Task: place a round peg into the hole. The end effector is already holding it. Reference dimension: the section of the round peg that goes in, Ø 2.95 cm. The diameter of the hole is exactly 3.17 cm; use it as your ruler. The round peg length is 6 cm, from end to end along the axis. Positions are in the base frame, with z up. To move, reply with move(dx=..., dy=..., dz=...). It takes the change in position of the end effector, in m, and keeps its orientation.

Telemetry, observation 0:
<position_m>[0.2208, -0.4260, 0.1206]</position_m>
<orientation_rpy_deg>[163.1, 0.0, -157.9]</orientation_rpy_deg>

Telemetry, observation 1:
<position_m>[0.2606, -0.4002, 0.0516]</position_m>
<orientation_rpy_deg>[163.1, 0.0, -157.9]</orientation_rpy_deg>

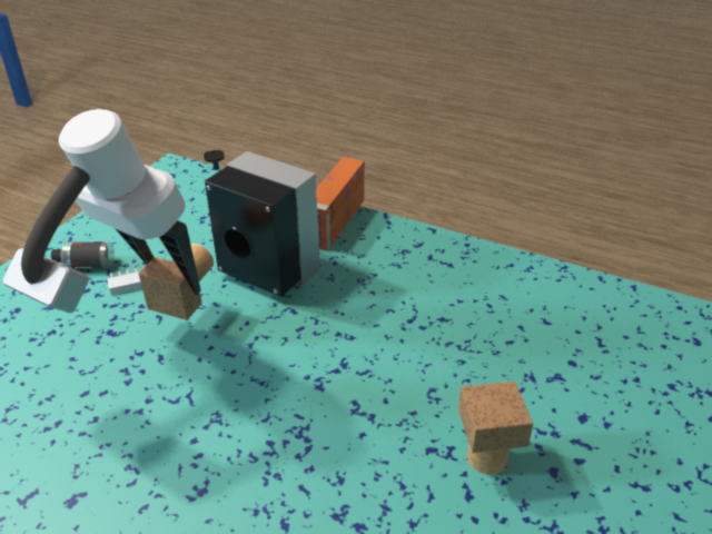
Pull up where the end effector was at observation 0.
[0.2208, -0.4260, 0.1206]
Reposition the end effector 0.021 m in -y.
move(dx=0.0000, dy=-0.0210, dz=0.0000)
